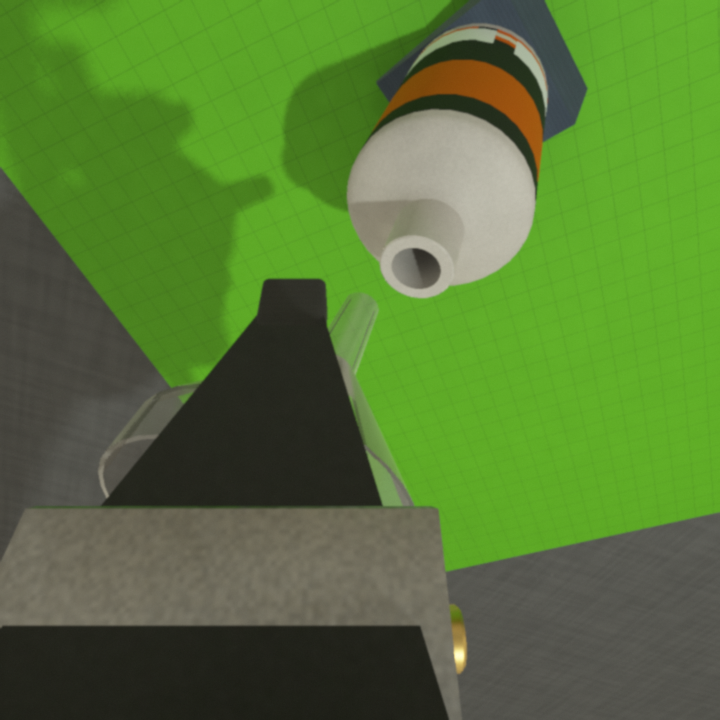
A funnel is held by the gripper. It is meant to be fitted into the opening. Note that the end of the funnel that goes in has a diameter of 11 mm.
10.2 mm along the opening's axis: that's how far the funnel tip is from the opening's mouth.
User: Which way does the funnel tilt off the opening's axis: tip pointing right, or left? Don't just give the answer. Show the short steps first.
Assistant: Tip at (361, 306)
10 mm back along its center line: (349, 331)
If it were straight, that would be at (350, 333)
The difference has a component of 1.3 px left
At about 4.18 px/mm, that's 1.3 / 4.18 = 0.3 mm
Its back end leans asin(0.3 / 10) = 2° that way, so its tip points right
=> Right

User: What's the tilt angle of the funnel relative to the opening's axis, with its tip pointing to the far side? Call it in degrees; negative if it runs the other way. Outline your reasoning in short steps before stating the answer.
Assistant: Tip at (361, 306)
10 mm back along its center line: (349, 331)
If it were straight, that would be at (350, 333)
The difference has a component of 1.5 px to the near side
At about 2.87 px/mm, that's 1.5 / 2.87 = 0.5 mm
Its back end leans asin(0.5 / 10) = 3° that way, so its tip points to the far side
=> 3

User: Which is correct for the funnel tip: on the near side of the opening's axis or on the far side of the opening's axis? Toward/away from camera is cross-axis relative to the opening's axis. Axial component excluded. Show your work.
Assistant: Tip at (361, 306), opening at (415, 269)
Gap along the axis ≈ 10.2 mm
Pushed straight in, it lands at (372, 281)
Its miss has a component of 27.8 px to the far side
Scale that way ≈ 3.03 px/mm
Offset = 27.8 / 3.03 = 9.2 mm
=> Far side

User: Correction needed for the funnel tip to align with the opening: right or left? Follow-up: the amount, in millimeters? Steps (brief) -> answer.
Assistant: Tip at (361, 306), opening at (415, 269)
Gap along the axis ≈ 10.2 mm
Pushed straight in, it lands at (372, 281)
Its miss has a component of 36.0 px left
Scale that way ≈ 3.88 px/mm
Offset = 36.0 / 3.88 = 9.3 mm
=> Right, 9.3 mm
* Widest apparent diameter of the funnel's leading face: 35 px
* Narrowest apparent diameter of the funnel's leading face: 26 px
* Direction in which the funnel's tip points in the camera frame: [0.29, -0.66, 0.69]
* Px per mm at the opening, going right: 4.0
